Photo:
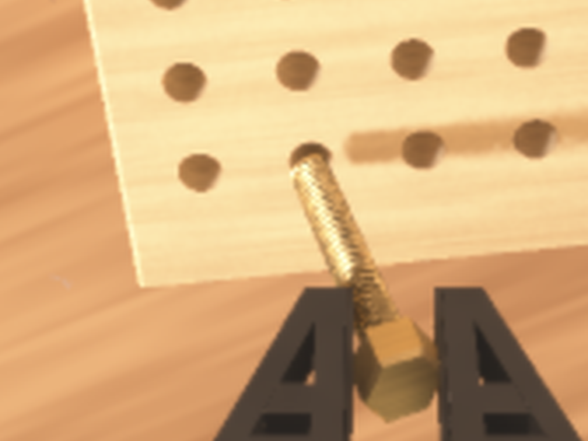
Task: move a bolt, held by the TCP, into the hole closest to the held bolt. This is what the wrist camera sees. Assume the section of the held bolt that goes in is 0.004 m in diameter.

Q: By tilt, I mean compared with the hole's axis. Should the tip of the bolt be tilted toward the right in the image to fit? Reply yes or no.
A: yes

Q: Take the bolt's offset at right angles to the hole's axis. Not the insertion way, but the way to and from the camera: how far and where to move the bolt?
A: 1 mm farther from the camera

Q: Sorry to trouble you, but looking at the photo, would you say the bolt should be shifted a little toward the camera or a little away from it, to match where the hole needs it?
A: away

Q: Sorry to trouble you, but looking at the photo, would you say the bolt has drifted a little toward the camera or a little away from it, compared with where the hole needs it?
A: toward
